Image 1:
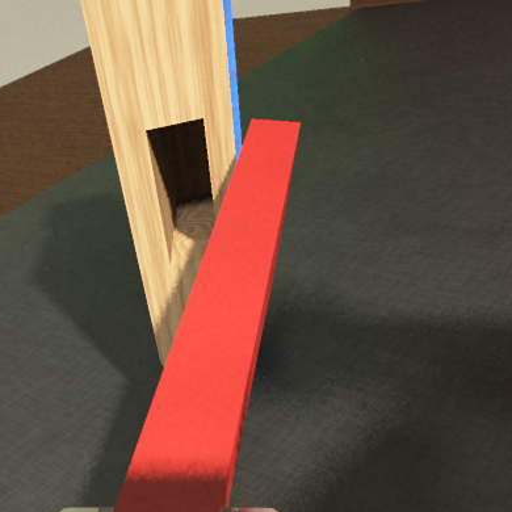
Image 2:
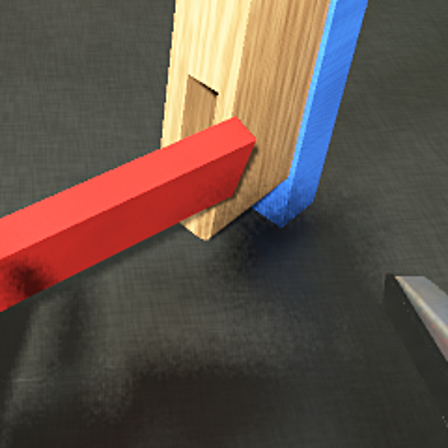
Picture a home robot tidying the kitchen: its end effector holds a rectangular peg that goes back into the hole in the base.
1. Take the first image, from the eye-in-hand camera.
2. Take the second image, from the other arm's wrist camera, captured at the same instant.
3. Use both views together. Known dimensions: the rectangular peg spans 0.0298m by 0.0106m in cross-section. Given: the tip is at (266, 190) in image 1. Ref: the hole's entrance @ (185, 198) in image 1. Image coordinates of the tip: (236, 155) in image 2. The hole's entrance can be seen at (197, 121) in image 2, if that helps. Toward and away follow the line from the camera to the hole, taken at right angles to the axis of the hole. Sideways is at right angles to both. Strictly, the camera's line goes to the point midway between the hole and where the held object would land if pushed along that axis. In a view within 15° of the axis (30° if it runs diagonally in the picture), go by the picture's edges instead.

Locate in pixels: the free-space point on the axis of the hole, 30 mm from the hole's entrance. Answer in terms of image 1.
(181, 253)

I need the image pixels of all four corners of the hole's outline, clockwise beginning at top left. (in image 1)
(145, 130), (203, 117), (219, 257), (170, 266)

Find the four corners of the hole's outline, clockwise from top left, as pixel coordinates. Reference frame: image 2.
(187, 73), (218, 92), (206, 167), (178, 147)

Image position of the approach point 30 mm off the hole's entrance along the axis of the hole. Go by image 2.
(134, 160)

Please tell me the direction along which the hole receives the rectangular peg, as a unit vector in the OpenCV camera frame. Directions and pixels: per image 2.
[0.72, -0.36, 0.60]

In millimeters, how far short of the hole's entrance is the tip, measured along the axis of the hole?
2.9 mm

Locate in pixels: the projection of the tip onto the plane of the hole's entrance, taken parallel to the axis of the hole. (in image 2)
(242, 151)

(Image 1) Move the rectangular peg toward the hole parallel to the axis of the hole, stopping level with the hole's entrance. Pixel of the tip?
(265, 185)

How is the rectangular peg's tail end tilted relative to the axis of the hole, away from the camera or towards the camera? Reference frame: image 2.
Away

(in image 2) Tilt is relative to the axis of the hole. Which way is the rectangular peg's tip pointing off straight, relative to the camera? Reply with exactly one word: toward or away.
toward

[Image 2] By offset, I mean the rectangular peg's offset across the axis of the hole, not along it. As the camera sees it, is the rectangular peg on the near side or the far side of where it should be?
the near side

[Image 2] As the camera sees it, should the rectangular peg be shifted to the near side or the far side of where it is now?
the far side

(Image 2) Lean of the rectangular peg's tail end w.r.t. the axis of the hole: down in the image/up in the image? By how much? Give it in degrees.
8 deg up

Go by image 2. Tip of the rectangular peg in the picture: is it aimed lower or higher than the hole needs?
lower

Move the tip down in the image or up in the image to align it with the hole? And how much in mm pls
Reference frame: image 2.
16.5 mm up

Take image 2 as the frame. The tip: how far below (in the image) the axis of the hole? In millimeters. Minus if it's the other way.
16.5

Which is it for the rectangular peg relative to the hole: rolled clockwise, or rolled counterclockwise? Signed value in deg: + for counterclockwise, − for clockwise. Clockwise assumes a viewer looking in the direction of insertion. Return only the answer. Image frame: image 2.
-12

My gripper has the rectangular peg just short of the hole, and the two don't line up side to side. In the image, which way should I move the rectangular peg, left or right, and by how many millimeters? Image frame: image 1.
Left, 19.6 mm

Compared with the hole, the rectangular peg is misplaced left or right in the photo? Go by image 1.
Right

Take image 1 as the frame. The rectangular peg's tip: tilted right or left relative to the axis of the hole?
Right

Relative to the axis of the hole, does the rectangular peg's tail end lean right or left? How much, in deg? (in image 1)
10 deg left
